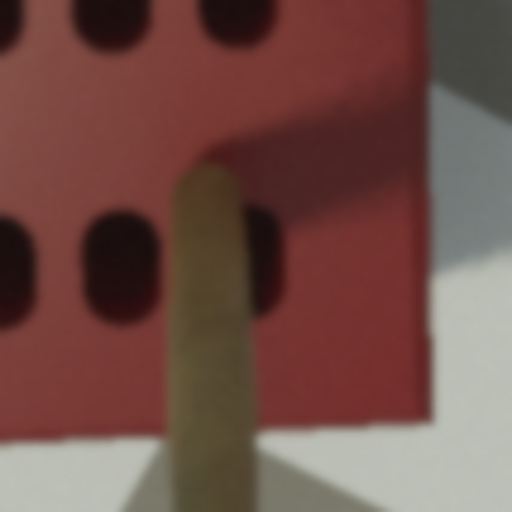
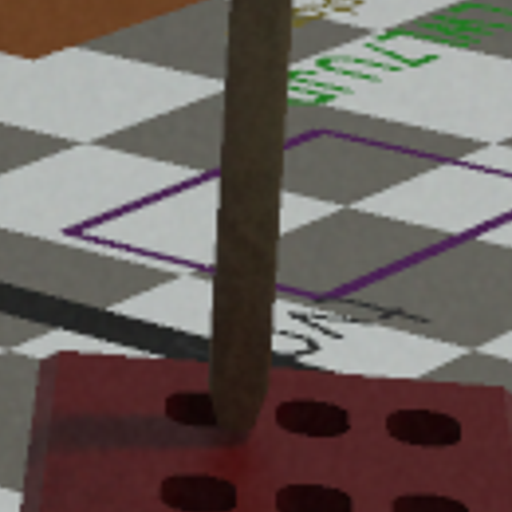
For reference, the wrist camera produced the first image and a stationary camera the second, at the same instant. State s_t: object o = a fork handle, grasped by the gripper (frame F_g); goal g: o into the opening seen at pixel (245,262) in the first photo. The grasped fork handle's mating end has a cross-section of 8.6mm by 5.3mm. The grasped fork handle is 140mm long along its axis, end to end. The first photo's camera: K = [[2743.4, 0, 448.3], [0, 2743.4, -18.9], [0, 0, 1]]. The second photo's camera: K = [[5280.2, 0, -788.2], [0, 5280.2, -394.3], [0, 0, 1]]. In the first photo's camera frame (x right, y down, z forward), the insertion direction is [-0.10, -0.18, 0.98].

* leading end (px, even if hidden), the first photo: (205, 204)
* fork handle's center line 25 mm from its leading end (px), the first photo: (208, 300)
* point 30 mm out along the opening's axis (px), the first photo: (256, 388)
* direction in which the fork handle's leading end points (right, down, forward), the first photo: [-0.10, -0.18, 0.98]
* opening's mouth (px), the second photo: (201, 409)
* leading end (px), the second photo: (236, 421)
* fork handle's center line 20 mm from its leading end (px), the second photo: (249, 202)
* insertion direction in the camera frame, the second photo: [-0.02, 0.98, 0.19]
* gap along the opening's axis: 0.9 mm
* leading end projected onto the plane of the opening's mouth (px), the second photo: (235, 431)
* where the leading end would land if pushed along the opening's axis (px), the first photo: (205, 201)
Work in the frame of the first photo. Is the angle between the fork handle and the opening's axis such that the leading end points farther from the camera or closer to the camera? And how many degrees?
0°
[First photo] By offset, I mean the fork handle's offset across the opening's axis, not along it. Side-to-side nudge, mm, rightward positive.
2.8 mm
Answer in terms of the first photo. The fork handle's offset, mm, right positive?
-2.8 mm
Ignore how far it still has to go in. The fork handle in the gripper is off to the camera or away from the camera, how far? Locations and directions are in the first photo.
To the camera, 5.1 mm.
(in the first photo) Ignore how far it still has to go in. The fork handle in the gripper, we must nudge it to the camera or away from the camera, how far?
Away from the camera, 5.1 mm.
